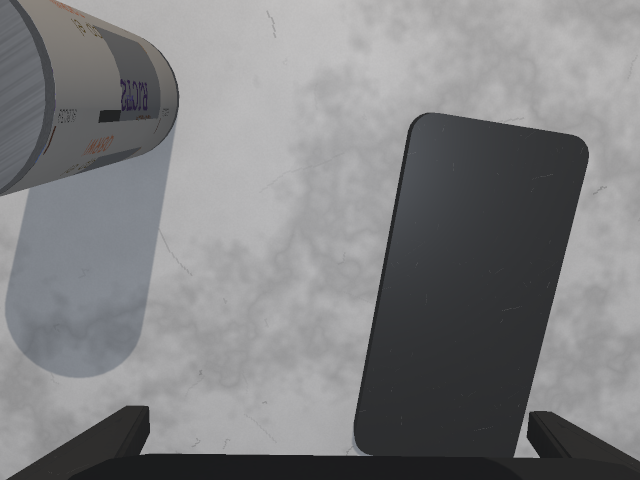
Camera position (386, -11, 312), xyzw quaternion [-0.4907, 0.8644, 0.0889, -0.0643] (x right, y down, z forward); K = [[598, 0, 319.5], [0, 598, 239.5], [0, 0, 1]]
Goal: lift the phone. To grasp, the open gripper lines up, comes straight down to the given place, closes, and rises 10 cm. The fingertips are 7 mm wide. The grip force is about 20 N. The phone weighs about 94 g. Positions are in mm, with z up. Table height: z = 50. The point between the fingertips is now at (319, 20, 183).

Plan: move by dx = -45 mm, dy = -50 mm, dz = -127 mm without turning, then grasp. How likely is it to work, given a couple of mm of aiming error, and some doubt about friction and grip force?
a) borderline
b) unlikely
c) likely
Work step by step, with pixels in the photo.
Open fingertips: (370, 299) and (568, 303)
Their height above the table: 6 mm
Way in: clear.
The fingers overlap it by 4 mm from their tips.
Width at the pads: 78 mm
Once gripped, the pads press on it about 5° from head-on.
Weight: about 94 g
Center of mass: (463, 300), 2 mm horizontally from the middle of where it's gripped
The pads can hold that.
Answer: c

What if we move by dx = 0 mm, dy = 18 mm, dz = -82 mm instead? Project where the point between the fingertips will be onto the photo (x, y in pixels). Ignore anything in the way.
(286, 332)

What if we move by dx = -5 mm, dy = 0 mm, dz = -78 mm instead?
(335, 323)

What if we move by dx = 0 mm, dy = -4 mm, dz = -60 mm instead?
(341, 323)

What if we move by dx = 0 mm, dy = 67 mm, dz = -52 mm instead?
(157, 437)
